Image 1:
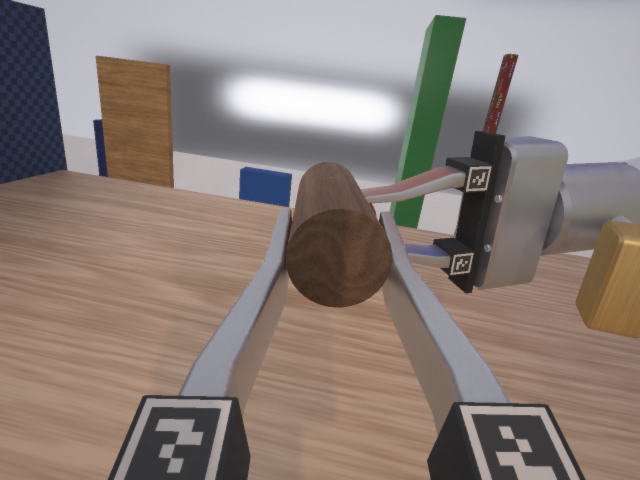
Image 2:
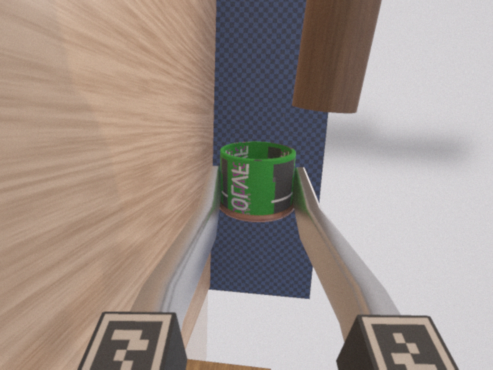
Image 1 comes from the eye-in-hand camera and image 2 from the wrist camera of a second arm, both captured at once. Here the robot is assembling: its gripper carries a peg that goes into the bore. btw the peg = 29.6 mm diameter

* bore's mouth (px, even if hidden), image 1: (351, 234)

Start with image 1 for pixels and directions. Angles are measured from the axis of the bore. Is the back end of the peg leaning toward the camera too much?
Yes

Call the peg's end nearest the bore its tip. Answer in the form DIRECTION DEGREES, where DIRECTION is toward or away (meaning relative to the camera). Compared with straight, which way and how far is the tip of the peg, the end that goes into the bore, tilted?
away 4

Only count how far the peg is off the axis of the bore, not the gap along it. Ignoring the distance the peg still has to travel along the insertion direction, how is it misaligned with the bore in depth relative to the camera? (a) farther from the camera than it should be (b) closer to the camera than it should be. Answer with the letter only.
b

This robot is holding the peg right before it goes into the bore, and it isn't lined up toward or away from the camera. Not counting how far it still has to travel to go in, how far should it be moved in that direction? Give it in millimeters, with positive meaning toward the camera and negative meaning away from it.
-33.0 mm
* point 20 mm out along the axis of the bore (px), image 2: (259, 102)
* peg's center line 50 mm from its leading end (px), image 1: (332, 219)
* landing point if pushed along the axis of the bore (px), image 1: (327, 182)
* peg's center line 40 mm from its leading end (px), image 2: (341, 9)

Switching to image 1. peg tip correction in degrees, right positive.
2

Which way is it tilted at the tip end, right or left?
left
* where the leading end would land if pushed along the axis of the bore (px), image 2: (319, 142)
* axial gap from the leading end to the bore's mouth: 16.5 mm
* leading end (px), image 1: (327, 191)
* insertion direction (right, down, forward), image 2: [-0.01, 0.94, 0.35]
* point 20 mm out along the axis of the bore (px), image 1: (354, 249)
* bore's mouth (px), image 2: (257, 149)
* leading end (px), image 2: (323, 108)
